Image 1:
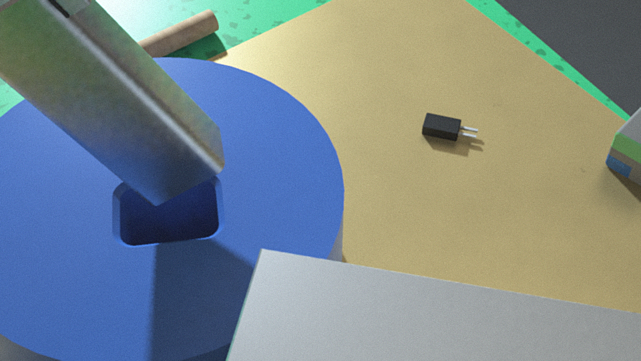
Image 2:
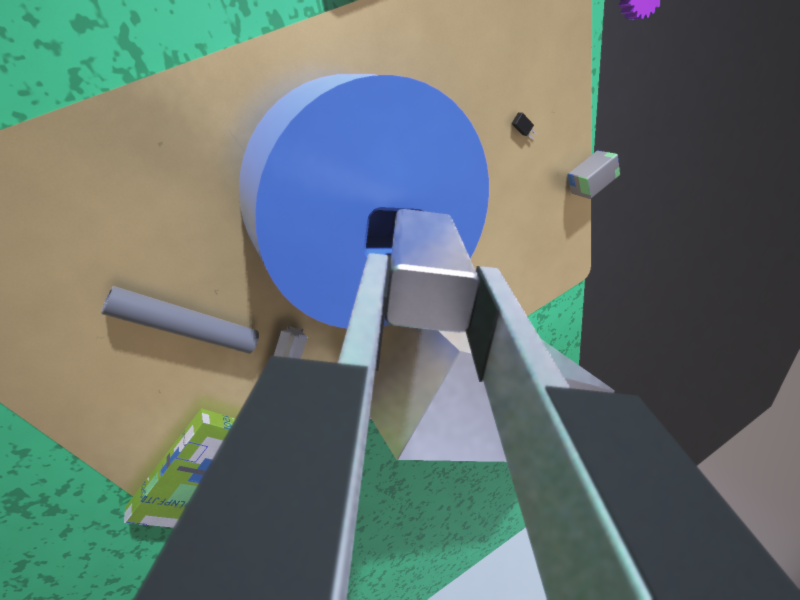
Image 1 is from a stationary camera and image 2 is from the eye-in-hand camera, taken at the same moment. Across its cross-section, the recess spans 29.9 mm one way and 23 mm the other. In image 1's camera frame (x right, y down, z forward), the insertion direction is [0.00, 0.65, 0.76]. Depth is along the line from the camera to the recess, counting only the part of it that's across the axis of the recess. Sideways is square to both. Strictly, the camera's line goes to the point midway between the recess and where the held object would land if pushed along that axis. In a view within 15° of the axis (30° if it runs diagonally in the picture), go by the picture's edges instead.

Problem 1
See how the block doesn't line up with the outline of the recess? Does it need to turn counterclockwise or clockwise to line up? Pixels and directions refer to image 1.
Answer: clockwise
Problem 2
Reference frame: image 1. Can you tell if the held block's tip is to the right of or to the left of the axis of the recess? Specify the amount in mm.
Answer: 7.5 mm right
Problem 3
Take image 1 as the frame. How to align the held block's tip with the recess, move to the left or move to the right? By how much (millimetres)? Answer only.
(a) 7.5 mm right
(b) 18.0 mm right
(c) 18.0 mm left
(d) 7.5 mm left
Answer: d
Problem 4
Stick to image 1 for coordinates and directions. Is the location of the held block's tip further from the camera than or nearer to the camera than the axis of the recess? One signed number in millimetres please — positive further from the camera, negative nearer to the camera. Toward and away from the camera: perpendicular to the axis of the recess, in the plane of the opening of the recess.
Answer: 4.8
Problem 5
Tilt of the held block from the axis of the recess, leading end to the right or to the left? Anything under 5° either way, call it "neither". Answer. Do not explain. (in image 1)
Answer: right
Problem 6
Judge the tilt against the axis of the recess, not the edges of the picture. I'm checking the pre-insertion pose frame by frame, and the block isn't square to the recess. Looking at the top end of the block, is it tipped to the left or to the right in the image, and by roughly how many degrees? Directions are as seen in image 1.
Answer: To the left, about 28°
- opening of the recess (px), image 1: (168, 208)
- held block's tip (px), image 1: (186, 166)
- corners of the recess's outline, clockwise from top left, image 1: (118, 185), (214, 174), (219, 232), (119, 243)
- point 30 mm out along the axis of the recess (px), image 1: (155, 141)
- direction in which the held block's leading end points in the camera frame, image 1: [0.47, 0.52, 0.71]
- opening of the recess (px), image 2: (396, 234)
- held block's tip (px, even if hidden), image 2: (422, 231)
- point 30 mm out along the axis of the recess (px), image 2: (426, 255)
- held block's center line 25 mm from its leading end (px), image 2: (424, 247)
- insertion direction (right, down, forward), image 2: [-0.46, -0.44, 0.77]
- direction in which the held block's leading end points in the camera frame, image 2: [0.01, -0.41, 0.91]
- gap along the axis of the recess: 12.1 mm
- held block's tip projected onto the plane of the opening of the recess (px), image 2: (410, 224)
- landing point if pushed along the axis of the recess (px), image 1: (190, 192)
